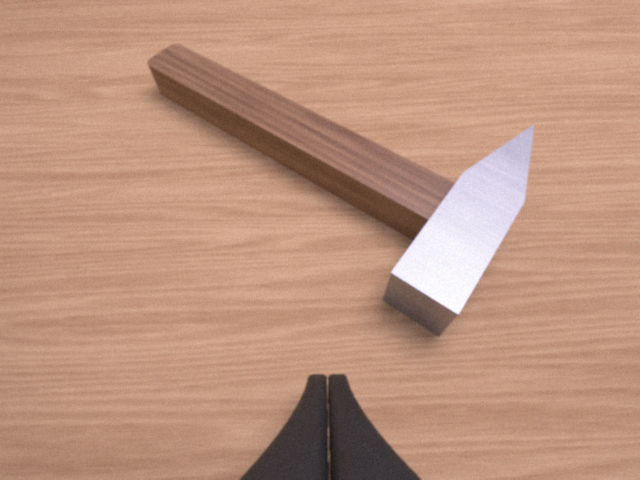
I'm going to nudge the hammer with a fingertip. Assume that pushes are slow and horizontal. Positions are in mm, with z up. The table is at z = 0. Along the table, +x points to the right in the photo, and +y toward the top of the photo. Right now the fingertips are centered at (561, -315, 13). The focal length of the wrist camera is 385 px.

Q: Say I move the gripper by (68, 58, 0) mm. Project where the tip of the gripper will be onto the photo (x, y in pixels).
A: (495, 227)

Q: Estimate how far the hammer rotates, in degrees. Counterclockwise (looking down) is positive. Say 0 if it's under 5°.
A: 34

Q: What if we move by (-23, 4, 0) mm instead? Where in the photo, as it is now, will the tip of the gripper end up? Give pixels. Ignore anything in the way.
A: (257, 368)
